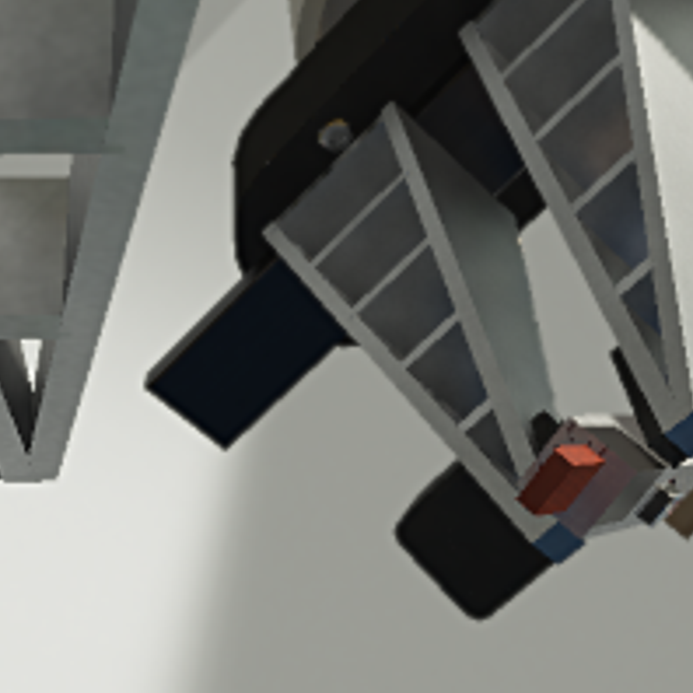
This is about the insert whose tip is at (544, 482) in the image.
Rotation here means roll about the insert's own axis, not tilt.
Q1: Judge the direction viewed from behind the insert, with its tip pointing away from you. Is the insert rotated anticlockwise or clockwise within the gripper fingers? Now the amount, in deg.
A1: 11° clockwise

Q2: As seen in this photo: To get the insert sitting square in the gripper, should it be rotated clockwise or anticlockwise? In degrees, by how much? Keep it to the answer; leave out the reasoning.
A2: 11° clockwise

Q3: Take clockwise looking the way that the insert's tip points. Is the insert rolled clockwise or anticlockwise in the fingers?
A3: Clockwise
